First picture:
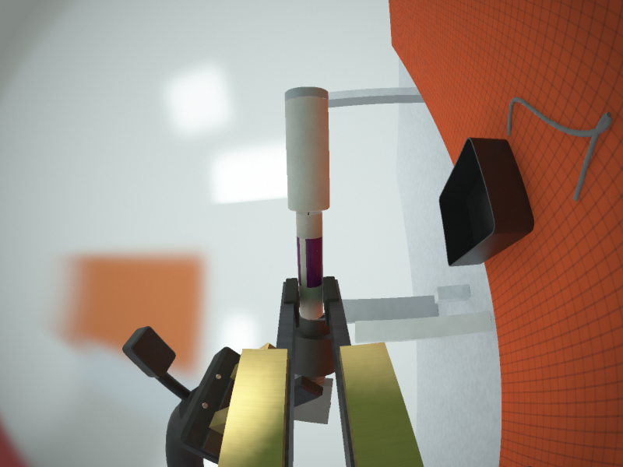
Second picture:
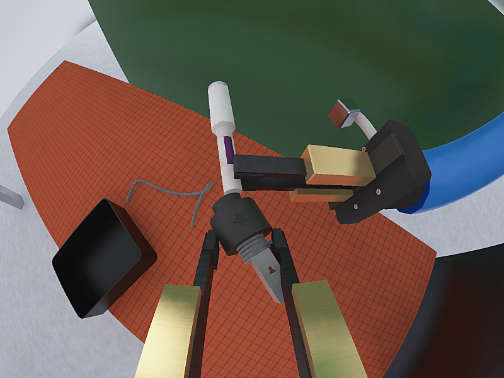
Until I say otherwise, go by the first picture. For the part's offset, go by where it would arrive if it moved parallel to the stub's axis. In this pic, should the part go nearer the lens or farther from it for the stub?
Nearer
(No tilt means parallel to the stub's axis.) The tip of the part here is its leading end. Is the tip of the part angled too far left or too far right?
Too far right
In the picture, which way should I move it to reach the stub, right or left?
left
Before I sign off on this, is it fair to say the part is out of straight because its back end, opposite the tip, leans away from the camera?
No
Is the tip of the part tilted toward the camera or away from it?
away
